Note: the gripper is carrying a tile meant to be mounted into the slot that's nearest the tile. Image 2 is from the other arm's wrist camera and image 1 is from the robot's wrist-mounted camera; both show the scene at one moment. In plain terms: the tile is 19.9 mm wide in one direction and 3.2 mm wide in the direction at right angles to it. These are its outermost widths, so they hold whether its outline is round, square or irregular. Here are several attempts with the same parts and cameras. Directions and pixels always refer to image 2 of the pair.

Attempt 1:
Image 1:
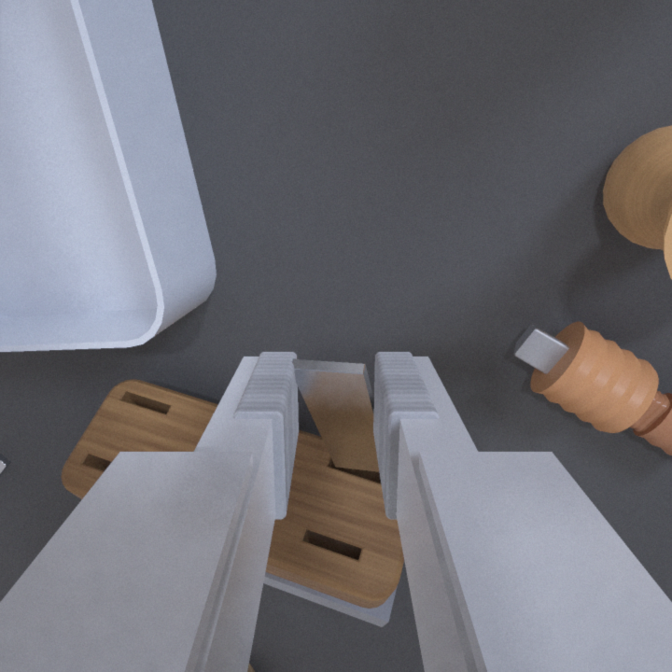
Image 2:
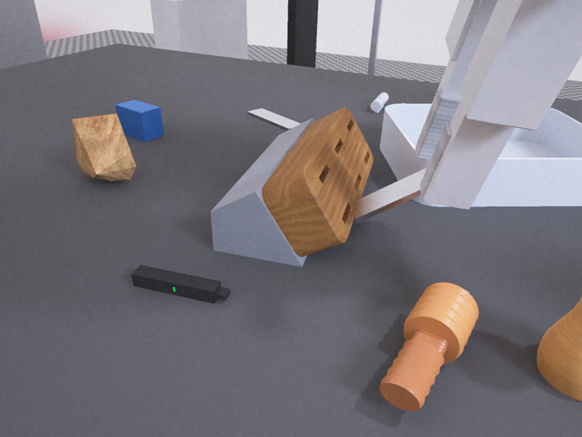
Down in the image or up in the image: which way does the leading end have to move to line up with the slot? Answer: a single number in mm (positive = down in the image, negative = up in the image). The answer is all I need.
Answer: -1

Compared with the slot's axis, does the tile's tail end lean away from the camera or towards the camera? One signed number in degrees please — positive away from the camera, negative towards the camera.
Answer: 10

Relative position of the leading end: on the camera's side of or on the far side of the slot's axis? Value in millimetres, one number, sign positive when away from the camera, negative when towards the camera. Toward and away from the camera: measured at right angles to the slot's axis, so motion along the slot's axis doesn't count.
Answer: -2
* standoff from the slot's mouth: 6 mm

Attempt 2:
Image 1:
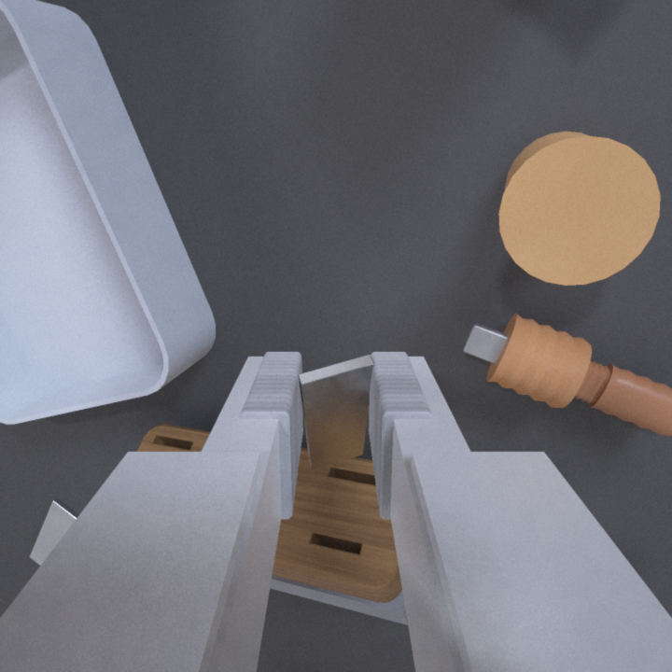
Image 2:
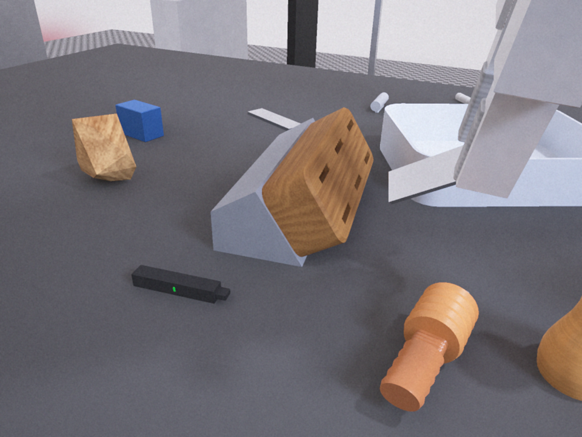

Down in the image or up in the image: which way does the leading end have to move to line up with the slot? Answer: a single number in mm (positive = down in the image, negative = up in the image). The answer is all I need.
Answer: 5

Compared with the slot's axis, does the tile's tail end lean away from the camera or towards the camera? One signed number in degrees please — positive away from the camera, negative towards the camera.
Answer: -11

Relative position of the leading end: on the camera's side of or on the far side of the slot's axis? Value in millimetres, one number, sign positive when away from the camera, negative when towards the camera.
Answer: -2
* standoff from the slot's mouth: 30 mm

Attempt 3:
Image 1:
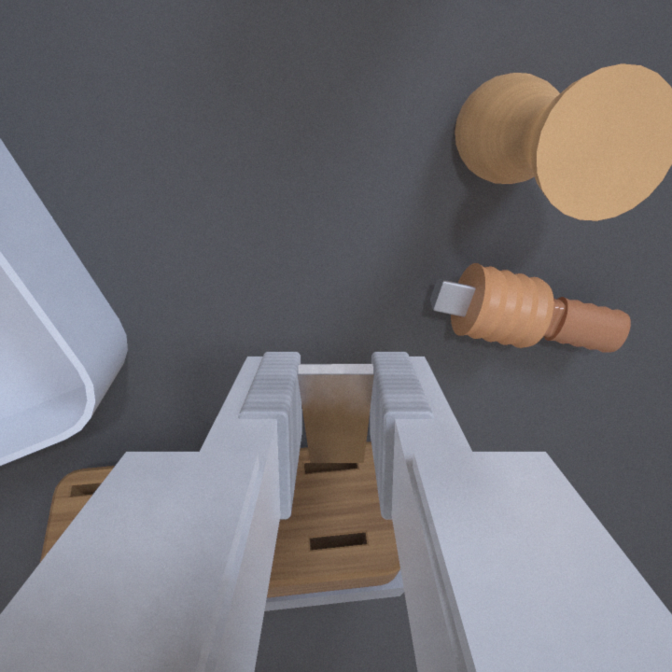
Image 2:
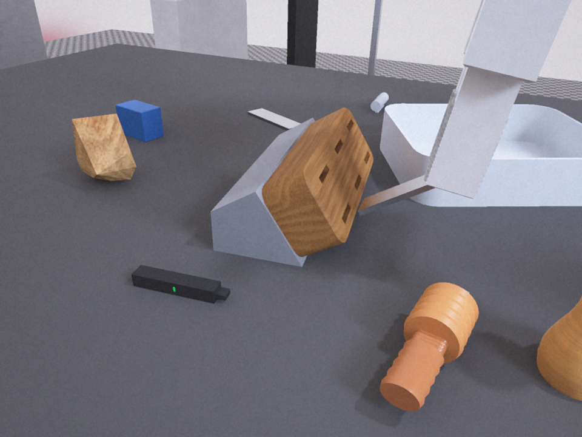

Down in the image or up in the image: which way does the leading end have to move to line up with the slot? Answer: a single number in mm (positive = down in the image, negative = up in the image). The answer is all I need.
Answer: 0

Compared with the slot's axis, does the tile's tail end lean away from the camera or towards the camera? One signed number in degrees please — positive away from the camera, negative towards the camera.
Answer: 0

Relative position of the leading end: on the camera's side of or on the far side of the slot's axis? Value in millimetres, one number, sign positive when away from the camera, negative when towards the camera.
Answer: -3
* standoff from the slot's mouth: 11 mm
